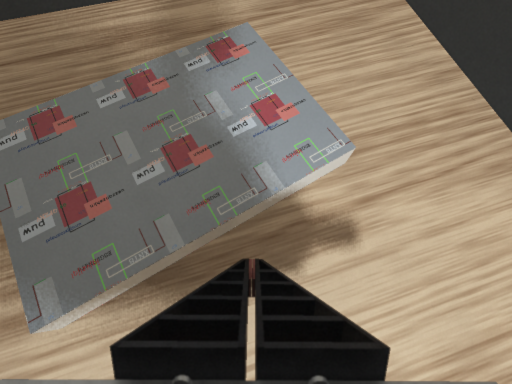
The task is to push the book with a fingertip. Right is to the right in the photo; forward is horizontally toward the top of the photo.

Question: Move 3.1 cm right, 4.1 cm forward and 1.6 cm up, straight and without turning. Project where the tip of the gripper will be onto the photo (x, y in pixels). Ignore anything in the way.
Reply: (310, 184)

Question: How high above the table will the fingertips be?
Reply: 3.1 cm

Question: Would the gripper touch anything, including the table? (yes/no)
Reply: no
